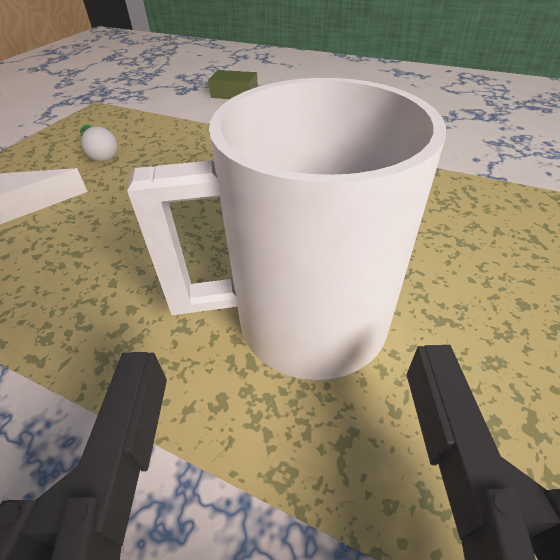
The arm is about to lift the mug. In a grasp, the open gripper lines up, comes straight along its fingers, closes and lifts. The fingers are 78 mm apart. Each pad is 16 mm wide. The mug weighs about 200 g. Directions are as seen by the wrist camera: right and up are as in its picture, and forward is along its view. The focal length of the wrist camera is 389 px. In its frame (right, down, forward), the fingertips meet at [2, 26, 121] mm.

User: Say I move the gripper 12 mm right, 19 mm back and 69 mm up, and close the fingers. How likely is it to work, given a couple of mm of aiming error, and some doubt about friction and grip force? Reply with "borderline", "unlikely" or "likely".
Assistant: unlikely
